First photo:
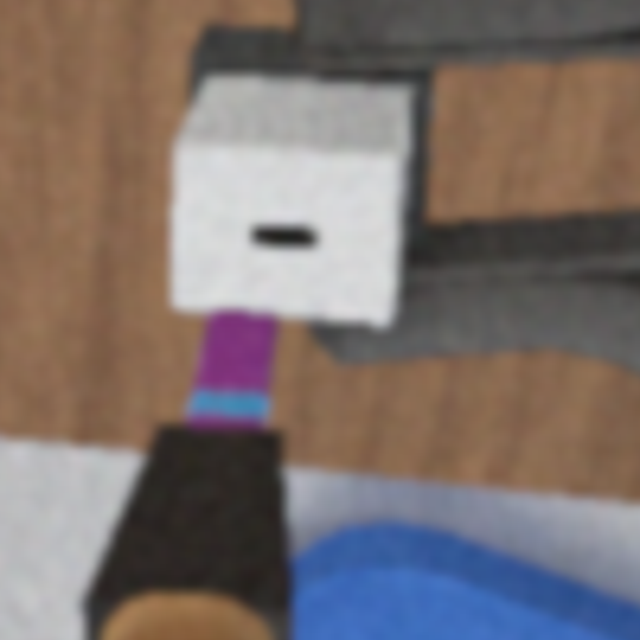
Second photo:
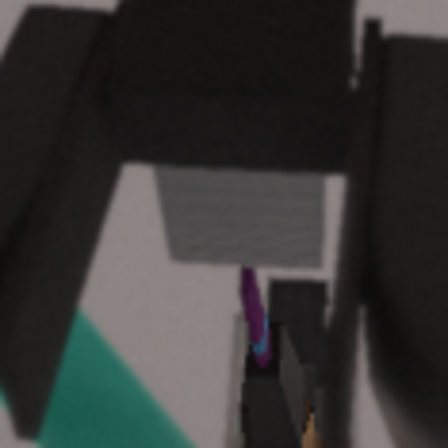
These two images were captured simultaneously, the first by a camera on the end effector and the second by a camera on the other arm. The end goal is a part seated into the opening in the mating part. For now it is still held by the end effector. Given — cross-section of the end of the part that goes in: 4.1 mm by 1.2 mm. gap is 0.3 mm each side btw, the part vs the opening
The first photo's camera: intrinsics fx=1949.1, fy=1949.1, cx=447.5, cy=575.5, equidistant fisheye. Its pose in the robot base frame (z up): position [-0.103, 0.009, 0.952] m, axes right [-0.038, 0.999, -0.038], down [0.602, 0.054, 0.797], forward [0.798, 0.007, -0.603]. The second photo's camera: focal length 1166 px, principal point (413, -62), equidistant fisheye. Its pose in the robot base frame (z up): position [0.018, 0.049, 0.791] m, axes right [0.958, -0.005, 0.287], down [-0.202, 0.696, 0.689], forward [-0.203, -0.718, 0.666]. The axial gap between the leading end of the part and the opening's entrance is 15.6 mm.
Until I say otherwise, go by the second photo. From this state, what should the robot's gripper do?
Tilt the part's back end 4.5 degrees left and 3.2 degrees away from the camera, pivoting on its tip. Shift the part 1.2 mm right and 0.8 mm toward the camera. Then push it straight in.
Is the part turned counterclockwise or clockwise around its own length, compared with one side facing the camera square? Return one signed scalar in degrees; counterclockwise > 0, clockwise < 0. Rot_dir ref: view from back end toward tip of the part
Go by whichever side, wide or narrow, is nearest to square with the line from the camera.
15.6
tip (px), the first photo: (243, 317)
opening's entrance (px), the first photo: (283, 236)
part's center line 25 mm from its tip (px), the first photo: (200, 581)
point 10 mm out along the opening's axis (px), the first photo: (265, 298)
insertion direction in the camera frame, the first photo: [0.03, -0.53, 0.85]
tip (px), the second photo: (245, 276)
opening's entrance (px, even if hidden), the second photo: (253, 189)
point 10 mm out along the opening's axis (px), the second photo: (257, 252)
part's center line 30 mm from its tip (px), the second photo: (280, 413)
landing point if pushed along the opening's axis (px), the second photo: (237, 182)
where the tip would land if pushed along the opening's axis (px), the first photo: (274, 217)
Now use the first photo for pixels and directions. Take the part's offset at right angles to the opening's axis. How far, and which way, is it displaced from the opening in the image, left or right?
0.9 mm left
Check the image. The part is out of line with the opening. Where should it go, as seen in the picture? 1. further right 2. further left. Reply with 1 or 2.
1
